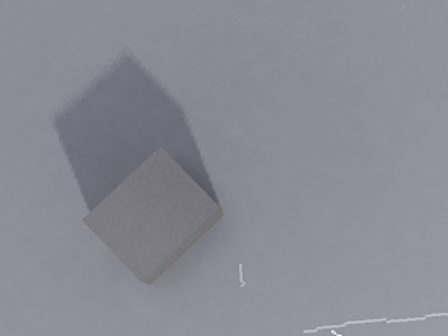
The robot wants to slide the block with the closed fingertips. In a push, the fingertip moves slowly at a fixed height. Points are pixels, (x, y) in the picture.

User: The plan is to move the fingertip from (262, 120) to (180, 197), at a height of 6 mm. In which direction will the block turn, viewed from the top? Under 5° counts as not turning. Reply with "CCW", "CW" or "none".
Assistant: none
